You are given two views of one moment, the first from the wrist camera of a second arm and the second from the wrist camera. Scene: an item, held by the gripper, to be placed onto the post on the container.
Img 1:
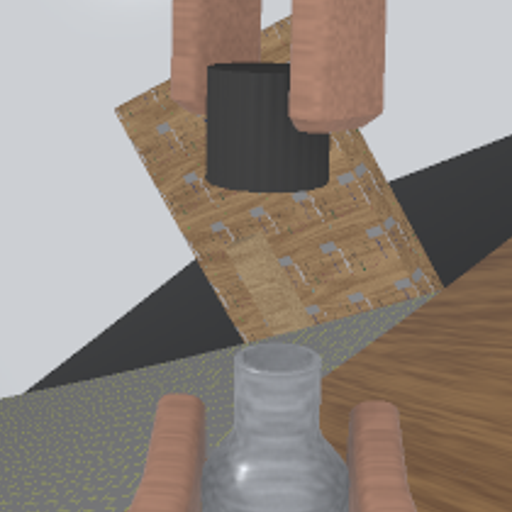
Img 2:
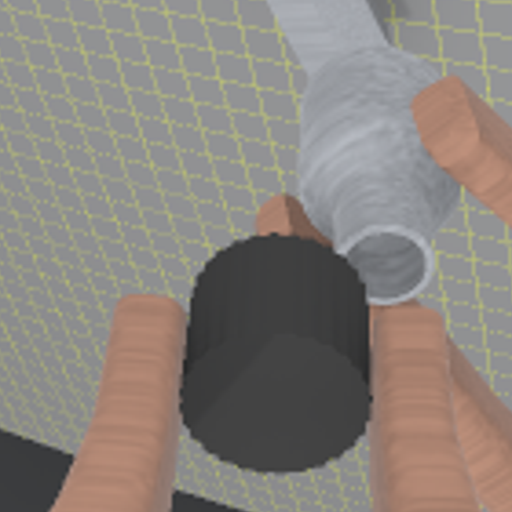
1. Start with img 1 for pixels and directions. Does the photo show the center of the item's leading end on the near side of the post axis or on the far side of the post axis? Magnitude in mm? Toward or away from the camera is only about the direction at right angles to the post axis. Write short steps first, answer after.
Img 1: leading end at (267,180), post at (277,357)
Img 2: leading end at (279,304), post at (385,266)
Let g be the gap along the axis, d the offset away from img 1's camera, and s the offset to the right in img 1
s ≈ -2.0 mm
In img 1 it looks 24.8 mm out along the axis: 0.93 g + 0.36 d = 24.8
In img 2 it looks 3.2 mm out along the axis: 0.57 g - 0.65 d - 0.49 s = 3.2
Solving: g = 20.9 mm, d = 14.9 mm
=> Far side, 14.9 mm
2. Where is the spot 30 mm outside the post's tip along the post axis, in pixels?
(283,132)
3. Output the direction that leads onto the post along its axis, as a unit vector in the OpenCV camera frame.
[-0.03, 1.00, 0.04]
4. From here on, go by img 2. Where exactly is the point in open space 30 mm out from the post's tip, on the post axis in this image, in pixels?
(395,437)
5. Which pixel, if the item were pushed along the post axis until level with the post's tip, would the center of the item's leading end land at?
(284,193)
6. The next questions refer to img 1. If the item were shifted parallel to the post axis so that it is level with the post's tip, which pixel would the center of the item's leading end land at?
(264,320)
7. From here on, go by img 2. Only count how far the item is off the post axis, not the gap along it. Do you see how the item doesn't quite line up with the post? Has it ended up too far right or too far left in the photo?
It's ended up too far left.
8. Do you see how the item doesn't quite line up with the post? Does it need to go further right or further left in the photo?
It needs to go further right.
